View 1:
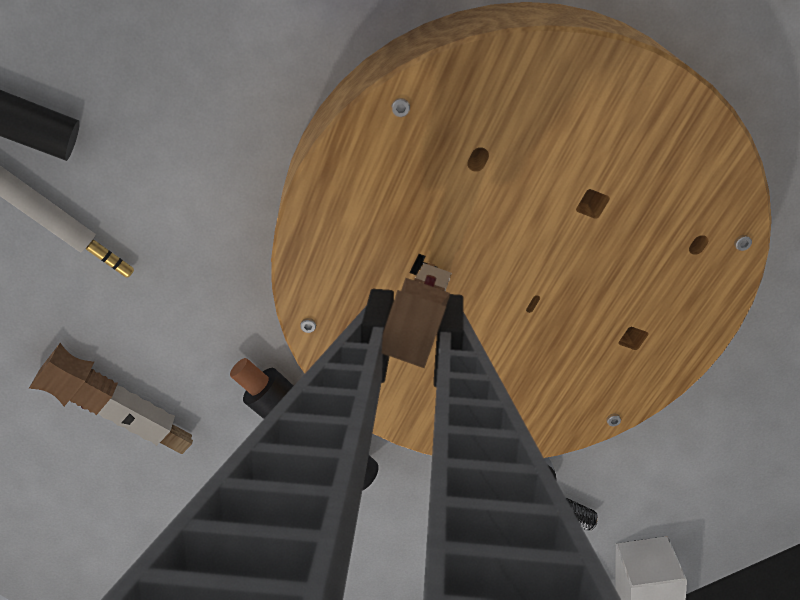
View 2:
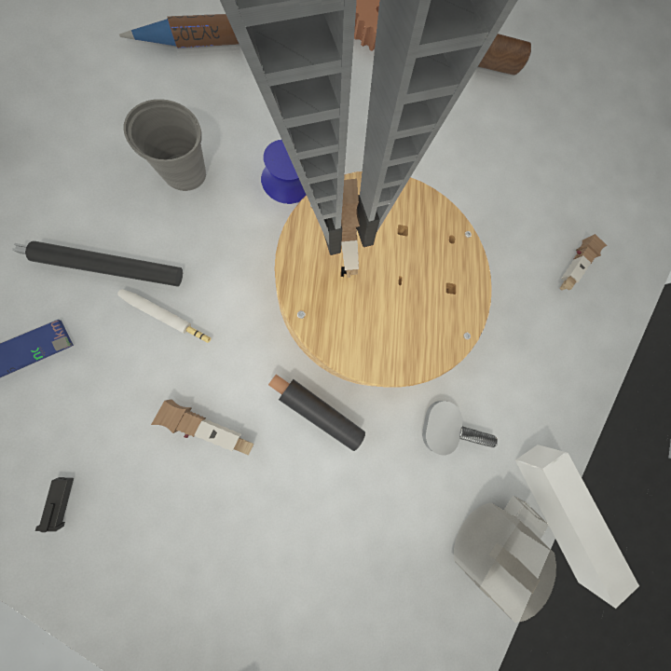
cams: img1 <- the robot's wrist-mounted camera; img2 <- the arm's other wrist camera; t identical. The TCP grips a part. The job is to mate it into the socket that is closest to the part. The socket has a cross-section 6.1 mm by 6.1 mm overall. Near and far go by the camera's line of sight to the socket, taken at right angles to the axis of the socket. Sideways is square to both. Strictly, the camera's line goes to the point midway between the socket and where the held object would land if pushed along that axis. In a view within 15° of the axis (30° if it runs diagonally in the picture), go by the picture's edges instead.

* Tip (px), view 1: [435, 276]
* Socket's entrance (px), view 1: [424, 267]
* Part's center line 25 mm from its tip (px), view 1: [425, 298]
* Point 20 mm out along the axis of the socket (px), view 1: [431, 310]
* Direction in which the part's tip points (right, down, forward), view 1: [0.14, -0.23, 0.96]
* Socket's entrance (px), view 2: [346, 272]
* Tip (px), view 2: [352, 273]
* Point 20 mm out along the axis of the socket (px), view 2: [354, 256]
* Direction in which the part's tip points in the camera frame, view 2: [0.11, 0.41, 0.91]
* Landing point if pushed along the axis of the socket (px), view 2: [351, 274]
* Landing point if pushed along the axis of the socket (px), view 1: [434, 273]
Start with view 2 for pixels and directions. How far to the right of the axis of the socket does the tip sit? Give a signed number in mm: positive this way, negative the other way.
3.2
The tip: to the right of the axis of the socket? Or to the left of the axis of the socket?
Right
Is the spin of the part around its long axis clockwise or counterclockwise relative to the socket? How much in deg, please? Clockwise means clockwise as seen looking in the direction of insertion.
6° counterclockwise
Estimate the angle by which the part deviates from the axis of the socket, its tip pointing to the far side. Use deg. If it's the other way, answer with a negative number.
-6
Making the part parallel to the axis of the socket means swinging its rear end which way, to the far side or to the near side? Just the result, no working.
Near side
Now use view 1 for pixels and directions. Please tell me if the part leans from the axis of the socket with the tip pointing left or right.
Right
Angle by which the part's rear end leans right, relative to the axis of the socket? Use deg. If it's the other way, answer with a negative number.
-7
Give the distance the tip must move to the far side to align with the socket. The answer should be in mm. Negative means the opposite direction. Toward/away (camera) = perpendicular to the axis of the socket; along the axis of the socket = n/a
-2.3
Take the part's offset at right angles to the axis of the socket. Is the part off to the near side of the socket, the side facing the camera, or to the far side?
far
